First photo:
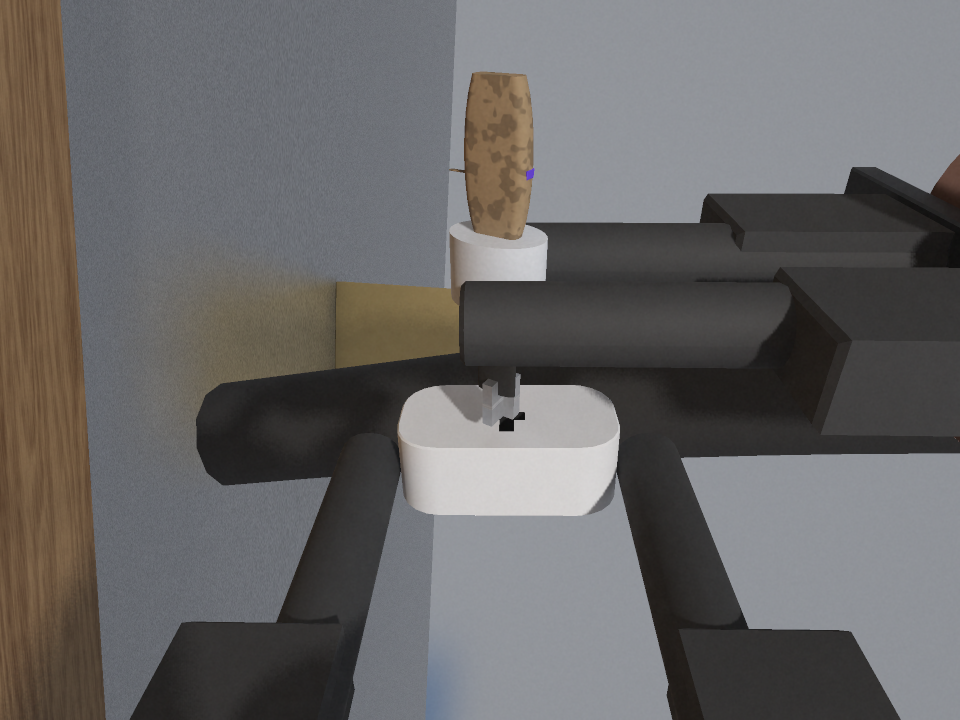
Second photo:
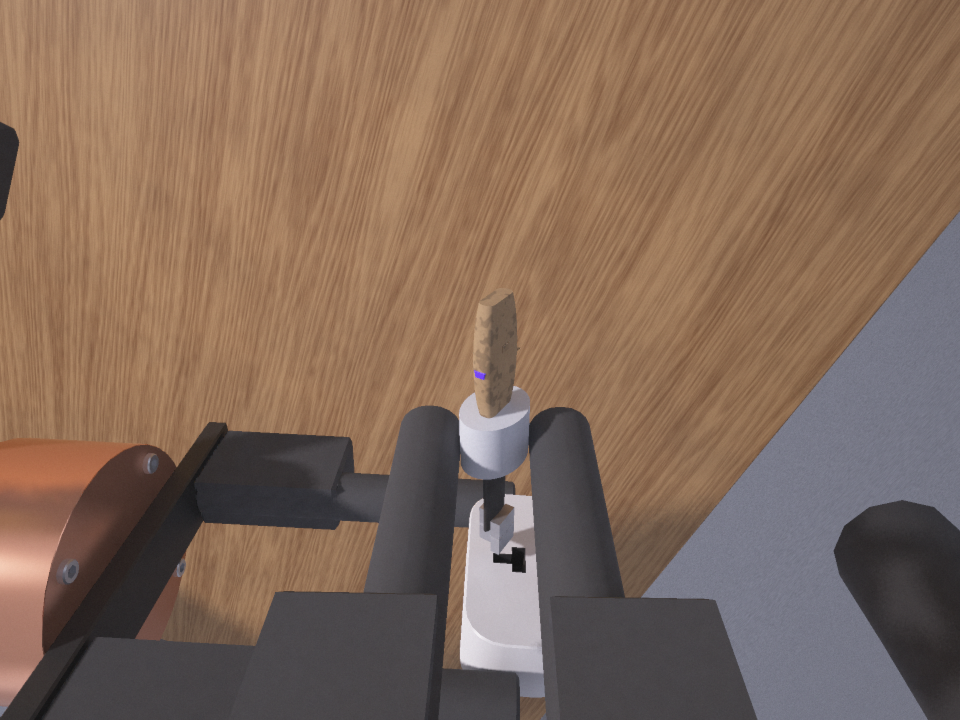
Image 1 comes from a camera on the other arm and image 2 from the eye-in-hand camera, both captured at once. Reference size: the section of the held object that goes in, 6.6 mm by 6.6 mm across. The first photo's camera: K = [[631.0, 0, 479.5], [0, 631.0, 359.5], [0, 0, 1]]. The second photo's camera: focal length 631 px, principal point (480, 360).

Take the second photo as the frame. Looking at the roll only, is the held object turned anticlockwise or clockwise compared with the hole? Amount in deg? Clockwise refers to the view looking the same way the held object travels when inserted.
Clockwise, 30°
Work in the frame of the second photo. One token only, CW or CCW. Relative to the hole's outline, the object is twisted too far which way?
CW
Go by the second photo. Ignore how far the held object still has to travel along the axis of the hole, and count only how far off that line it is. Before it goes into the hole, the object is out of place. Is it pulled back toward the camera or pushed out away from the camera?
Pushed out
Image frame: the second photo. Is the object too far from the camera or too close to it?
Too far from the camera, by 2 mm.
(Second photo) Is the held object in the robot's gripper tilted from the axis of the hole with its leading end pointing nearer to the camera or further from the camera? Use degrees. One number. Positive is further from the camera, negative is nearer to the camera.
2
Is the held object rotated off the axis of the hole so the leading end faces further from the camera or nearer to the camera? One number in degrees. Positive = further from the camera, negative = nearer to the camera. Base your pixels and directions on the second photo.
2
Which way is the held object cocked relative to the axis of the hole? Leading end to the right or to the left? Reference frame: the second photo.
Right
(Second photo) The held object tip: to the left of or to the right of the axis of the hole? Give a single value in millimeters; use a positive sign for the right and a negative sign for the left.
-4
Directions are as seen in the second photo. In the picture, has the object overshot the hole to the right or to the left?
It has overshot to the left.
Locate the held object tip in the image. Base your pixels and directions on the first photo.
(496, 417)
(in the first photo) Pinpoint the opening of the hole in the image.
(506, 421)
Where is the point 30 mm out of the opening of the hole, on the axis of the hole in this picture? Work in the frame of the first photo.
(505, 280)
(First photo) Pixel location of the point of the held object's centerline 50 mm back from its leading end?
(498, 153)
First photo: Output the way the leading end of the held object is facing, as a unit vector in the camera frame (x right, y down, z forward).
[0.01, 0.86, 0.51]
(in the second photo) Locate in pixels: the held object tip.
(493, 540)
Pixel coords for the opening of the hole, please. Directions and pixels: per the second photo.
(509, 558)
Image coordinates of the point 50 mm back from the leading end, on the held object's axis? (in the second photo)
(495, 350)
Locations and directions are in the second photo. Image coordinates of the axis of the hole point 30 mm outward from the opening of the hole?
(522, 455)
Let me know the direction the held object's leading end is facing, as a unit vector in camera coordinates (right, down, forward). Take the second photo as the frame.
[0.00, 0.86, 0.51]
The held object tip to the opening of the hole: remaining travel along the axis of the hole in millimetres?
3 mm
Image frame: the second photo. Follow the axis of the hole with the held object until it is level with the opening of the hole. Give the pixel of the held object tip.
(492, 550)
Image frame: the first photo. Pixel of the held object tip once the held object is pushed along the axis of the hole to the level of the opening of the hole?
(496, 432)
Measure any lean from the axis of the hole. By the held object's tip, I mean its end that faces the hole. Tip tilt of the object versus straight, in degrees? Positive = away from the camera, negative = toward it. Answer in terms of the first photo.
+4°
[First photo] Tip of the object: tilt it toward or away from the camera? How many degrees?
Toward, 4°
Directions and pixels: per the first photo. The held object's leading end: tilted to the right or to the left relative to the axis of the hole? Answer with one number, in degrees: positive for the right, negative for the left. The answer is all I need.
-1
